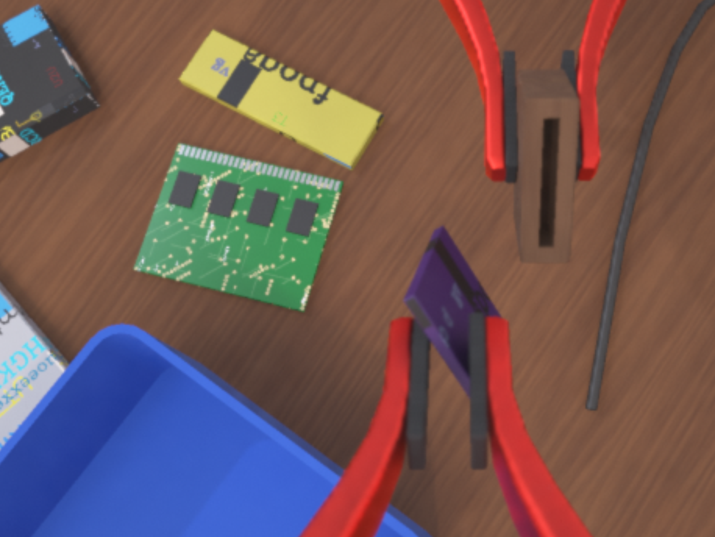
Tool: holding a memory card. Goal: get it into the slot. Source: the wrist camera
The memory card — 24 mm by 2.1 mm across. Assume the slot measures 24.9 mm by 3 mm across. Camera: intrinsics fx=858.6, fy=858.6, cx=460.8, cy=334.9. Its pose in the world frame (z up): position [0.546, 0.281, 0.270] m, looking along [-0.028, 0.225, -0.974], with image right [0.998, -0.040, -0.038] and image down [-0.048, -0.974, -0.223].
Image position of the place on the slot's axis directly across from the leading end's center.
(550, 189)
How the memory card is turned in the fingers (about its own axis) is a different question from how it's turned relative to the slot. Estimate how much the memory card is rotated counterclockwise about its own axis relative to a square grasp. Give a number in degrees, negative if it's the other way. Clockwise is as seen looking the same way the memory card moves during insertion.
31
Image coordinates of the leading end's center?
(471, 278)
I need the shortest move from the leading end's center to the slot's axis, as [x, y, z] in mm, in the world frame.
[15.2, 12.9, 11.3]
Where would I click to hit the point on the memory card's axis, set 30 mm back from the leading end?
(450, 352)
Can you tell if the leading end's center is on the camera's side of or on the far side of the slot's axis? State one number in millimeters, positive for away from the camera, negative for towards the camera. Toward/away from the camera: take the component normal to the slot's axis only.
16
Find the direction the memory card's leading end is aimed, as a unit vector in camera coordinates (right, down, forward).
[0.13, -0.46, 0.88]
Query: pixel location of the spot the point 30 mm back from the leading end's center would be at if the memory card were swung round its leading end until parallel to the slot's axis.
(473, 355)
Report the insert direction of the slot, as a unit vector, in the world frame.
[0.00, 0.66, -0.75]
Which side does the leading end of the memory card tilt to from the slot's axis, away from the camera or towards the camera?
away
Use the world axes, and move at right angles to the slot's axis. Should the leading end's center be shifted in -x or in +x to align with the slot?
+x
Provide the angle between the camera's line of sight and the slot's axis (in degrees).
19 degrees
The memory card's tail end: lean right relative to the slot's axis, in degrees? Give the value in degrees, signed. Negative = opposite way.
-7
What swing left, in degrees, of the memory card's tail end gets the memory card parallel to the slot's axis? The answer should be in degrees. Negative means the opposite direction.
-7
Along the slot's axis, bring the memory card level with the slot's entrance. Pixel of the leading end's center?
(471, 273)
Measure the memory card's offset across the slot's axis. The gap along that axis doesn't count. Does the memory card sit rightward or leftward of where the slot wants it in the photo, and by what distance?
Leftward, 17 mm
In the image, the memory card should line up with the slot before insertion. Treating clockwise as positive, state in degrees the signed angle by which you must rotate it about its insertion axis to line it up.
+31°
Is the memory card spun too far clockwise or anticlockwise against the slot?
anticlockwise
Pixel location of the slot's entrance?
(548, 185)
